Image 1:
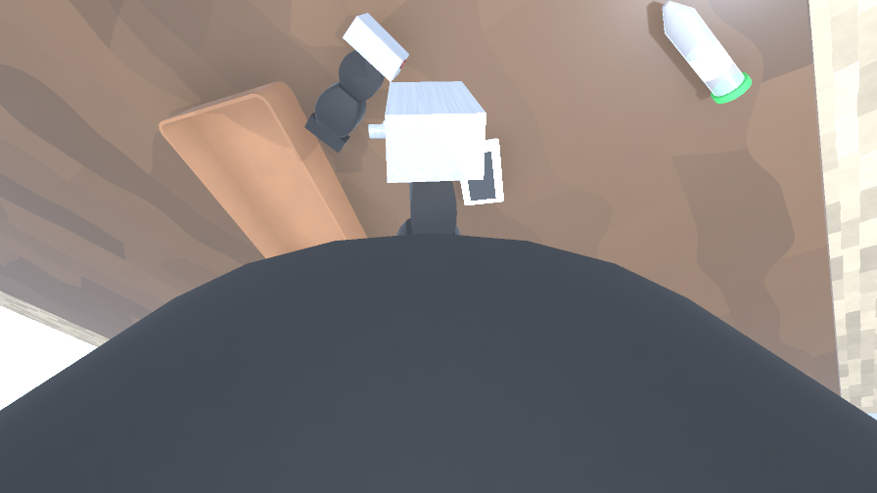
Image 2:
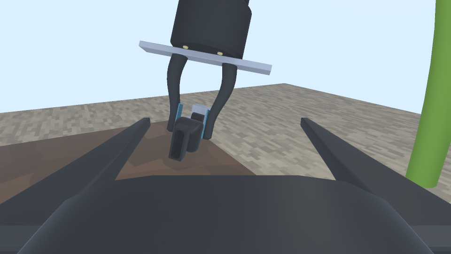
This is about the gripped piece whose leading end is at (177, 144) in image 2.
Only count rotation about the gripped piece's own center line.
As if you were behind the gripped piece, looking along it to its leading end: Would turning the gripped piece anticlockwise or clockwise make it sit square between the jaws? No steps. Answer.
clockwise

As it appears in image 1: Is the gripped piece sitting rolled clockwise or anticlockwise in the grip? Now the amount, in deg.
anticlockwise, 4°

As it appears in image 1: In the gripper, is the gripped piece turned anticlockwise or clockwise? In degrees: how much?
anticlockwise, 4°

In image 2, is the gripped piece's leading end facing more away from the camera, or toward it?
toward

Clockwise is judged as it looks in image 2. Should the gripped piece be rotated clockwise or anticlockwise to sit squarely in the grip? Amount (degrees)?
anticlockwise, 4°
